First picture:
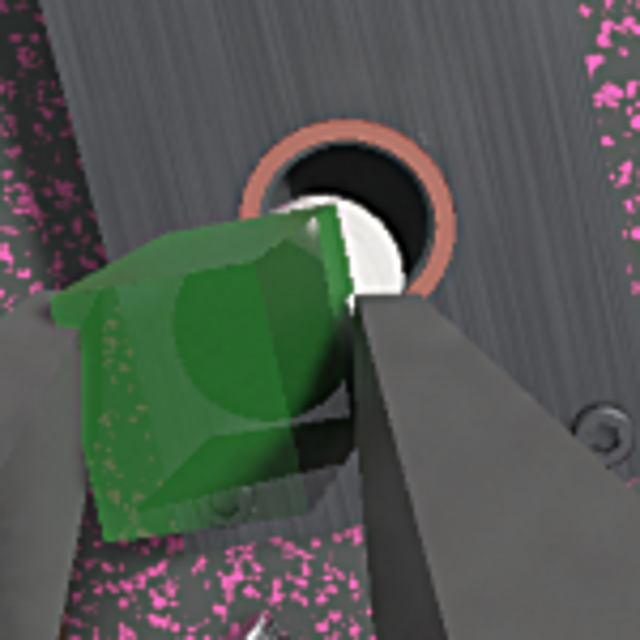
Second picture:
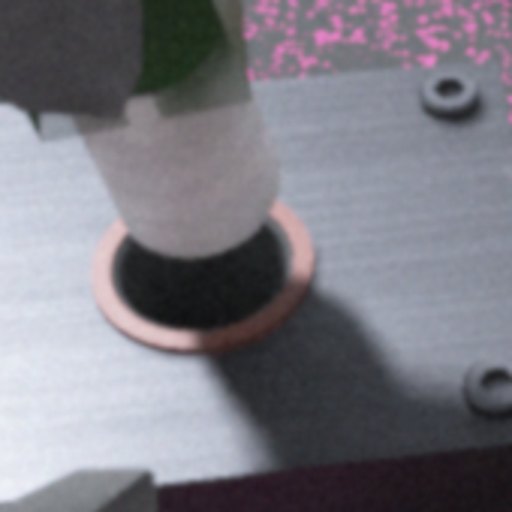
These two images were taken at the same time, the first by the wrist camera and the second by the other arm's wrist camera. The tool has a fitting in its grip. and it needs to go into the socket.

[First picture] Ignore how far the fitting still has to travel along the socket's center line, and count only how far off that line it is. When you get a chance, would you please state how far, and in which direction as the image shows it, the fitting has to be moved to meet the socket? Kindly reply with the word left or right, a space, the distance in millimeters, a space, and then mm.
right 0.7 mm

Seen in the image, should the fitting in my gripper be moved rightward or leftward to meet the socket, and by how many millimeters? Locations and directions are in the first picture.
Rightward, 0.7 mm

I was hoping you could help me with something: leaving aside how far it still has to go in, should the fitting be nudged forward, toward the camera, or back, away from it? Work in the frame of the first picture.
forward

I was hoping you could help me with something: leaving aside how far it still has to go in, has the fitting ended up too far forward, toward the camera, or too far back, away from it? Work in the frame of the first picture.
back

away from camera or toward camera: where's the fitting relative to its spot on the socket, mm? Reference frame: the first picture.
away from camera, 1.8 mm

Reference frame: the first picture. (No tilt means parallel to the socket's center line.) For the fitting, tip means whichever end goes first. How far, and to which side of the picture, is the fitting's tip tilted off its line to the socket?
9° to the right

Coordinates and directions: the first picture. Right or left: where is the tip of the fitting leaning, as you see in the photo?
right

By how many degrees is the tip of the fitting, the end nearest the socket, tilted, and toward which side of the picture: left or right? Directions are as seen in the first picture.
9° to the right

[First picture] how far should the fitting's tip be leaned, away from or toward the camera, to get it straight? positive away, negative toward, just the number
-4°

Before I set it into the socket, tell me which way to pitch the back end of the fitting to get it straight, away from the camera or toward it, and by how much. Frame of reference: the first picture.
Away from the camera by 4°

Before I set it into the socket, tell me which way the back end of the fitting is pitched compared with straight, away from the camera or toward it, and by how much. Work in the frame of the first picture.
Toward the camera by 4°
